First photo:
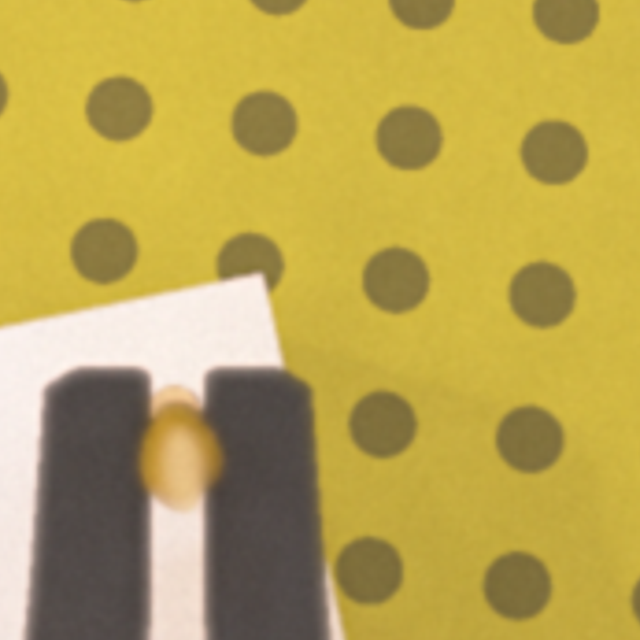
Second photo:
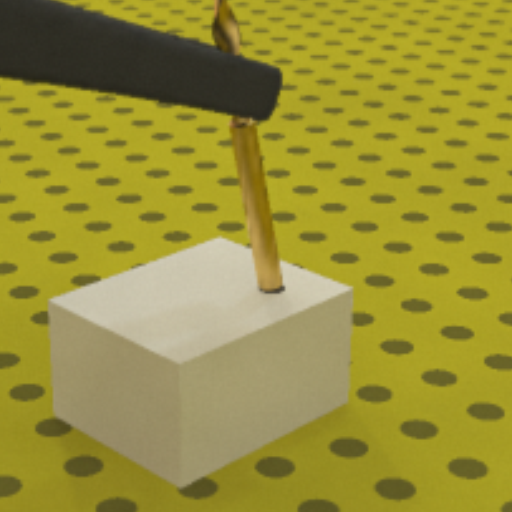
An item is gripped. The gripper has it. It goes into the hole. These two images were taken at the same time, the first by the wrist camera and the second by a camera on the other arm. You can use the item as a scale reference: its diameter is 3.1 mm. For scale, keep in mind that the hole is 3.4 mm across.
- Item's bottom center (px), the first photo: (173, 412)
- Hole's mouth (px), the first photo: (175, 412)
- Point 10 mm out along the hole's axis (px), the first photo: (176, 383)
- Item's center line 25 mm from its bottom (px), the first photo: (177, 434)
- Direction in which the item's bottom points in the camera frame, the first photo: [-0.01, -0.10, 1.00]
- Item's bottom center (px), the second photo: (270, 285)
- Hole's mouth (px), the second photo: (271, 288)
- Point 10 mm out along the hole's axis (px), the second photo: (273, 213)
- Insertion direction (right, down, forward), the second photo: [0.01, 0.92, 0.40]
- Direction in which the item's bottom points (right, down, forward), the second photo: [0.18, 0.85, 0.49]
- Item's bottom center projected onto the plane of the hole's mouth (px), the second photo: (270, 288)
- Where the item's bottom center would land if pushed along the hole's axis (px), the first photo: (173, 413)

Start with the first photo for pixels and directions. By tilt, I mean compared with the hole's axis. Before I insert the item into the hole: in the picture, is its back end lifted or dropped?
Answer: Dropped

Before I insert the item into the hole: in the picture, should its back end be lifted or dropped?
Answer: Lifted

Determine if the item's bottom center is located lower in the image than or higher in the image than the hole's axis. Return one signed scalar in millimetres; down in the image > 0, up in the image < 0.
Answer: 0

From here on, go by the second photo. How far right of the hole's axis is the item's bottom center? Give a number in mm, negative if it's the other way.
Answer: 0

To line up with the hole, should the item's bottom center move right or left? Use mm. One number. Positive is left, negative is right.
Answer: 0
